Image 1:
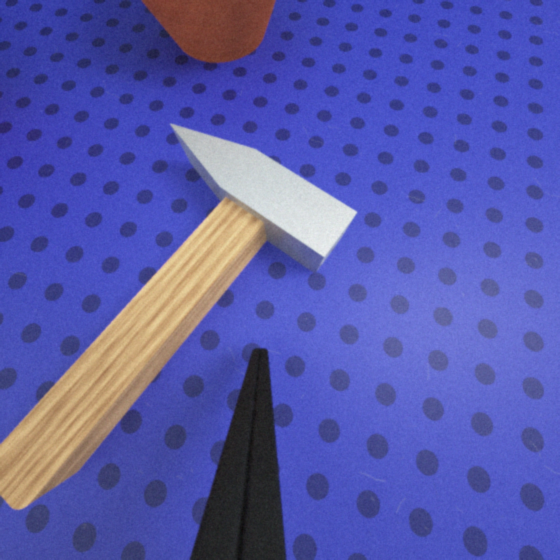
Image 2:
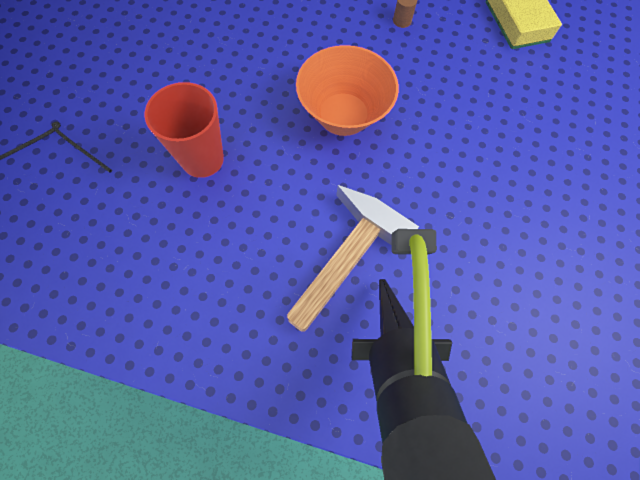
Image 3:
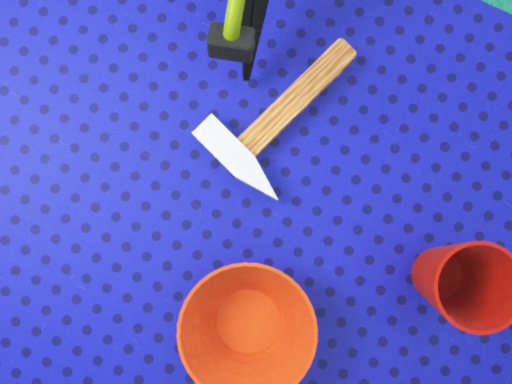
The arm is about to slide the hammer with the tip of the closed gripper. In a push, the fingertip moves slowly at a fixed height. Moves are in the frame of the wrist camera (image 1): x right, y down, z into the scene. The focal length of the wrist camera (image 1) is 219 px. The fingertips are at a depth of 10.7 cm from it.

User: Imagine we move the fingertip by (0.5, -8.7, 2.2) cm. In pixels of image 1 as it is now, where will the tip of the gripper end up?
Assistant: (272, 193)

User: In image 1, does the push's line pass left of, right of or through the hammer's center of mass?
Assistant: Right of it

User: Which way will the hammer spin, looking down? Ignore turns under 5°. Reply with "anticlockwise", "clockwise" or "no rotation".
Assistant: anticlockwise

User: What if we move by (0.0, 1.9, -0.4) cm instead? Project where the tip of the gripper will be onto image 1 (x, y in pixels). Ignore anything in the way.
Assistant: (260, 397)

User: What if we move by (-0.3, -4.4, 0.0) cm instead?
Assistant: (253, 264)
